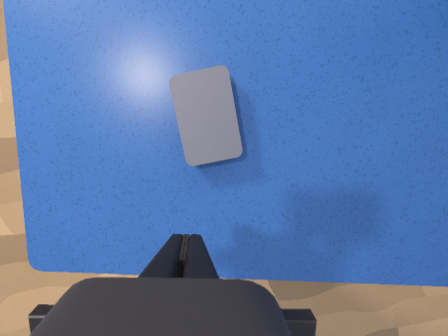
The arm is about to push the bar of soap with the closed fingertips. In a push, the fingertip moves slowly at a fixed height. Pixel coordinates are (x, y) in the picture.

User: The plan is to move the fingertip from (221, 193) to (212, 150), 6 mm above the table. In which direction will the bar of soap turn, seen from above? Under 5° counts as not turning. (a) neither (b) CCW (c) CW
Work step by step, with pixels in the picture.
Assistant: In the picture, it goes mostly up.
The center of mass is at (206, 117).
The push's line passes through the center of mass.
Pushing up, through the center of mass, slides it with almost no turn.
Answer: a
